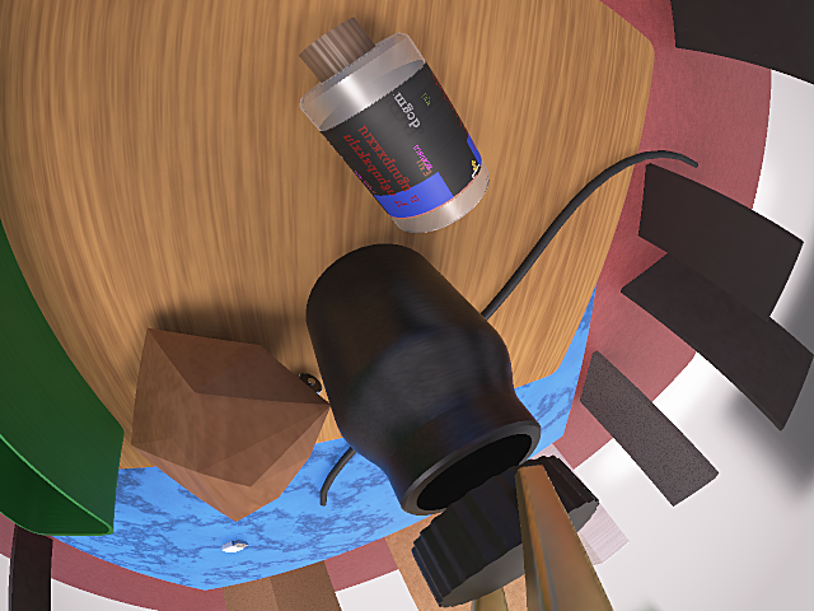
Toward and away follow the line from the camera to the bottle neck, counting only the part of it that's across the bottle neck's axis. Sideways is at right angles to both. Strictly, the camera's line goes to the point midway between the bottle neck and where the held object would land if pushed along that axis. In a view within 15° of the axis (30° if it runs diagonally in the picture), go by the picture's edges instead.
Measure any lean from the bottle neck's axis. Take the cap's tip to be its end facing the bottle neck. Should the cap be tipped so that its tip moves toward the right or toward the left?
Its tip should move toward the right.

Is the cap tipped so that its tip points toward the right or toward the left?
Its tip points toward the left.

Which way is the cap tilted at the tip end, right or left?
Left

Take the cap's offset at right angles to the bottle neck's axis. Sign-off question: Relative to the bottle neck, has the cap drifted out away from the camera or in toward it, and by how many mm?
Out away from the camera, 7.2 mm

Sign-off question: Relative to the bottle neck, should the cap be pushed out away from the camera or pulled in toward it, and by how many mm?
In toward the camera, 7.2 mm

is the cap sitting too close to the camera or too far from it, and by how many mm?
too far from the camera, 7.2 mm

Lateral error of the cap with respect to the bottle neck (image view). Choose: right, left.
Left

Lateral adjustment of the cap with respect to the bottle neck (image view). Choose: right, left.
Right

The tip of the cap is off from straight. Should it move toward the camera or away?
toward

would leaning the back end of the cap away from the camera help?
yes

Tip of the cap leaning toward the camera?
No
